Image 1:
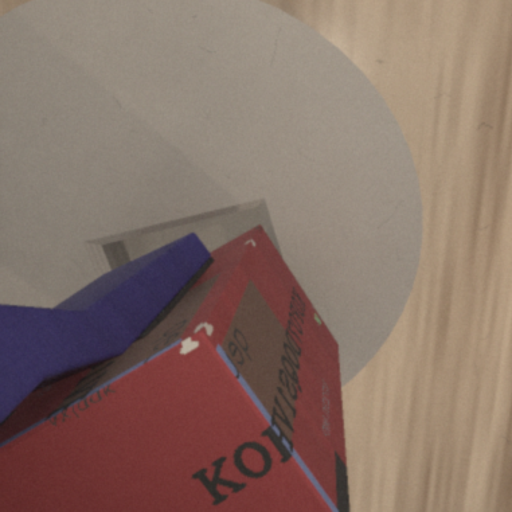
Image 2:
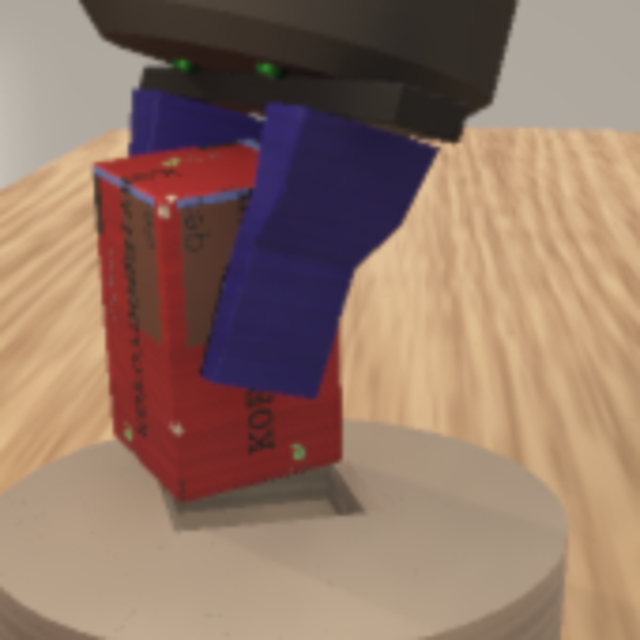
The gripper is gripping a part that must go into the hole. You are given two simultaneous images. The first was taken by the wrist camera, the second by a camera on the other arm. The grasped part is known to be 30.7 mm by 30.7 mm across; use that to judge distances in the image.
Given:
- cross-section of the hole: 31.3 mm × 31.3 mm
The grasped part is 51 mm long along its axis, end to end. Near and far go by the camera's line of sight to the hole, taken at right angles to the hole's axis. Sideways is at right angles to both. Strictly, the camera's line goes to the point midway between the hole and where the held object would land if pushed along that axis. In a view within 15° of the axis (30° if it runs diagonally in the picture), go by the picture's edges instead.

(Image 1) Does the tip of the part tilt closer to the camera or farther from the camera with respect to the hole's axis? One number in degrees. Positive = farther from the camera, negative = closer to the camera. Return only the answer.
5
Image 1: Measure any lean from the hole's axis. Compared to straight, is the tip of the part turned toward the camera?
No
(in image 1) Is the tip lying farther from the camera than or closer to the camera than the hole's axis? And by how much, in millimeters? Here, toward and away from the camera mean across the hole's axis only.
1 mm farther
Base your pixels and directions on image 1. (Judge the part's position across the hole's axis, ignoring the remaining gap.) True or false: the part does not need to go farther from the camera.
True
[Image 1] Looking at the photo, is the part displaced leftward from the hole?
No
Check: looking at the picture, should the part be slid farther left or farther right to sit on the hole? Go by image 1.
Farther left
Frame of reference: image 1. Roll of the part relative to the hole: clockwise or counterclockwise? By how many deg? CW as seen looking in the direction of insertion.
16° counterclockwise
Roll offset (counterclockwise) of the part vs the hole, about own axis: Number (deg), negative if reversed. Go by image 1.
16
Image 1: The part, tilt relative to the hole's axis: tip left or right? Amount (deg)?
2° right
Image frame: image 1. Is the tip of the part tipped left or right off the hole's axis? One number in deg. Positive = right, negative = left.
2
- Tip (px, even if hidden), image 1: (234, 324)
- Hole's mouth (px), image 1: (204, 297)
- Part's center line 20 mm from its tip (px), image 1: (213, 373)
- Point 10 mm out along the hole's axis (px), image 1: (192, 320)
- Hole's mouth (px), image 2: (260, 483)
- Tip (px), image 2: (224, 449)
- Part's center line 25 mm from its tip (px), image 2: (218, 317)
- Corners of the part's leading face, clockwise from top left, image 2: (116, 437), (261, 403), (339, 462), (181, 503)
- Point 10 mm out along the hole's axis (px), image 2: (259, 429)
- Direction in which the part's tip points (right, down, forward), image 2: [0.02, 0.91, 0.41]
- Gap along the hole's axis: 5 mm
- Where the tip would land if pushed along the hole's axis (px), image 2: (225, 474)
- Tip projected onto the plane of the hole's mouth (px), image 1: (238, 313)
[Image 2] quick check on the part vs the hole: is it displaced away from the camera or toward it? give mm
away from the camera, 5 mm
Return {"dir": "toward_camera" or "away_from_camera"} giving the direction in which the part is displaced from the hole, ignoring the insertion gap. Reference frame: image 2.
{"dir": "away_from_camera"}
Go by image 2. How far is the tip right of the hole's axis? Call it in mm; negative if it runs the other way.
-6
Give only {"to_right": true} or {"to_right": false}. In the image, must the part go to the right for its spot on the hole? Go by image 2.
{"to_right": true}
